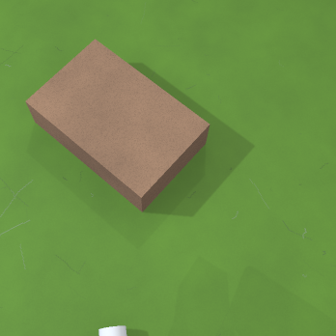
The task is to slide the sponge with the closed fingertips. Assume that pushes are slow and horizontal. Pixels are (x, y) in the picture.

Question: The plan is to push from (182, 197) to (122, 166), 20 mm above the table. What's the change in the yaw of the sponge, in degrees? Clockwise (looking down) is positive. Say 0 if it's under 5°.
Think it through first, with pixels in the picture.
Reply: In the picture, it goes mostly left.
The center of mass is at (118, 123). Projected to the push's height, it's at (117, 119).
The push's line passes below the center of mass.
Pushing left, below the center of mass, turns it clockwise.
Answer: 13
